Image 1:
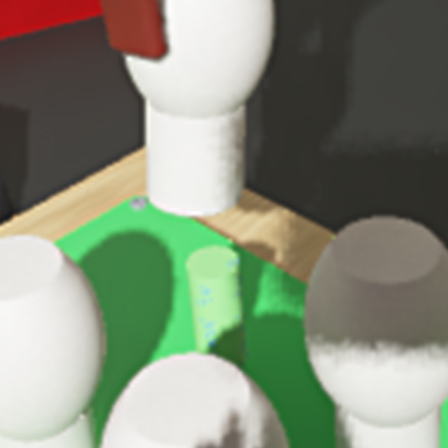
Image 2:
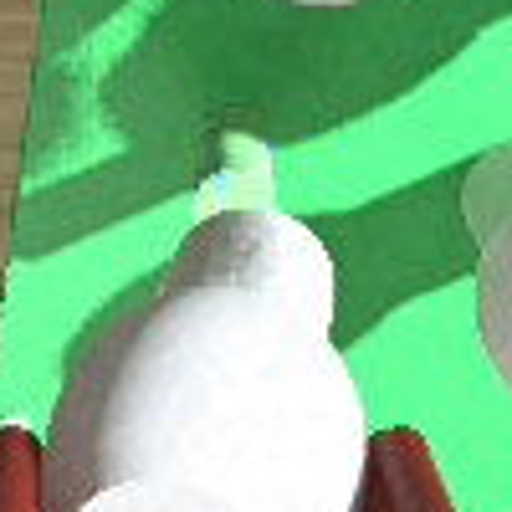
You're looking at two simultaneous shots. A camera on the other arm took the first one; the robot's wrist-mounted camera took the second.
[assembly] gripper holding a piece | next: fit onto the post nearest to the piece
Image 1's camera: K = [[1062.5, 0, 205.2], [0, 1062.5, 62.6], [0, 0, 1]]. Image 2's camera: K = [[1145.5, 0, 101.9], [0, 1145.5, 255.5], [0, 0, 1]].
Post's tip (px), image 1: (212, 262)
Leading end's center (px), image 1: (195, 192)
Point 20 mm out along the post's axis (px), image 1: (203, 176)
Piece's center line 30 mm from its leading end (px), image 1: (197, 42)
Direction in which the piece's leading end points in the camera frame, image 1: [-0.02, 0.93, 0.36]
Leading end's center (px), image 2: (250, 281)
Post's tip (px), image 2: (234, 208)
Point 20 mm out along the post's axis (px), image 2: (237, 284)
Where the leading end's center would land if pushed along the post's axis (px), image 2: (246, 217)
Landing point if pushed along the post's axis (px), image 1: (202, 264)
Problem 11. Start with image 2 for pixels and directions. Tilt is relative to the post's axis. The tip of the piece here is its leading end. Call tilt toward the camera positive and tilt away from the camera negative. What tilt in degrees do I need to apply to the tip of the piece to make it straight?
+2°
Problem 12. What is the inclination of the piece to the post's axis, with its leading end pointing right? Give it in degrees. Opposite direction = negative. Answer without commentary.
8
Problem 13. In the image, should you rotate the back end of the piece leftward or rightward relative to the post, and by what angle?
Rightward, 8°
